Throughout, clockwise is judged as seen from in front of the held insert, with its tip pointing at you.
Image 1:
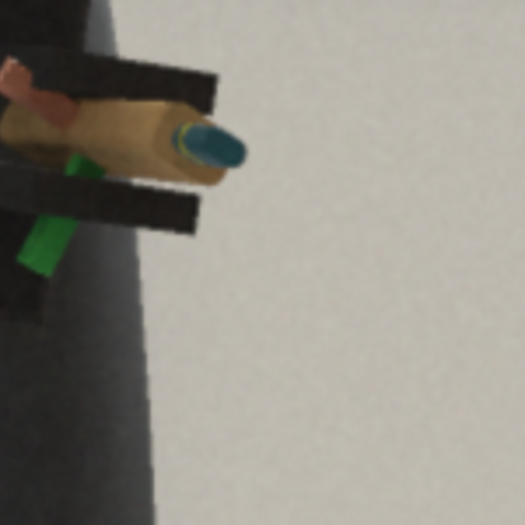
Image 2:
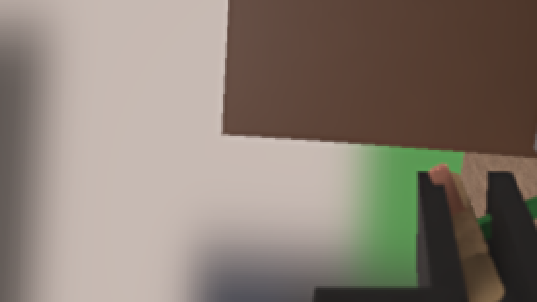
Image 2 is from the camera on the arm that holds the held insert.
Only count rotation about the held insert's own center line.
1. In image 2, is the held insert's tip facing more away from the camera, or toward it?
Away
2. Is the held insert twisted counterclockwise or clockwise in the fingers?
Clockwise
